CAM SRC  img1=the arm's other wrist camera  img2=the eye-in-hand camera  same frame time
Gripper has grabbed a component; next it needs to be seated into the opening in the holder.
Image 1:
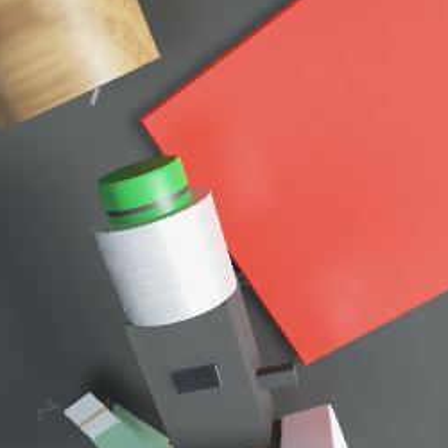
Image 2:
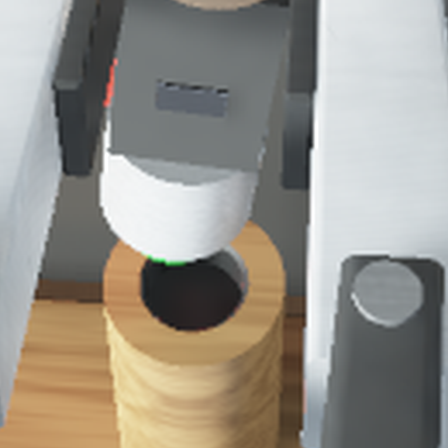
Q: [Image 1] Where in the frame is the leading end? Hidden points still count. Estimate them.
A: (137, 169)
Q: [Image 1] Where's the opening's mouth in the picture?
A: (80, 93)
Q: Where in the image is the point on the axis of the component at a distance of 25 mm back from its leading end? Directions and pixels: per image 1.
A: (188, 319)
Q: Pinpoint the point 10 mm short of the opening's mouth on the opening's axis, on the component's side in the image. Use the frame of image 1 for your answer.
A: (114, 164)
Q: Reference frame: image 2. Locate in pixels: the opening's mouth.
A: (193, 281)
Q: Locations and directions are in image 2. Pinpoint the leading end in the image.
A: (172, 220)
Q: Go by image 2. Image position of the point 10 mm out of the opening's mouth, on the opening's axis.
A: (192, 238)
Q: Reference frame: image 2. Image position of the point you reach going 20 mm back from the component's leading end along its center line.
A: (187, 123)
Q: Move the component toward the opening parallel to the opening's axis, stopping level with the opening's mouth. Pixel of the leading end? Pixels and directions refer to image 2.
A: (175, 272)
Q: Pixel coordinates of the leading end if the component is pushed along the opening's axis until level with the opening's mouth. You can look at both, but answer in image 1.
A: (99, 85)
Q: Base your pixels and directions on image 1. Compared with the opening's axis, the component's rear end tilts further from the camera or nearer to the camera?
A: Further
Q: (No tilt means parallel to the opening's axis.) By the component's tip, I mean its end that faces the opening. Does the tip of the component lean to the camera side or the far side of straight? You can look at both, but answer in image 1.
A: It leans to the camera side, by 2°.
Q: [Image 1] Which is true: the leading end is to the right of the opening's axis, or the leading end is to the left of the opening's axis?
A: Right
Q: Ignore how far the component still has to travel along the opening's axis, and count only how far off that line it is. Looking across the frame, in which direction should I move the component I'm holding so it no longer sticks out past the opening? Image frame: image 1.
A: To the left.
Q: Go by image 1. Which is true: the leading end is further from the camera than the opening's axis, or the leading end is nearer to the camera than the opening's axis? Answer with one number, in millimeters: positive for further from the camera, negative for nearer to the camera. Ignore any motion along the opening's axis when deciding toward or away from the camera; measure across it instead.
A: 0.3
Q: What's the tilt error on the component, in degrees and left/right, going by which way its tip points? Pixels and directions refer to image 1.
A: 6° right
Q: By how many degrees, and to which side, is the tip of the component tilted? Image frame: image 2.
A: 7° to the left
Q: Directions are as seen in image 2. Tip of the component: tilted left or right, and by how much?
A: Left by 7°
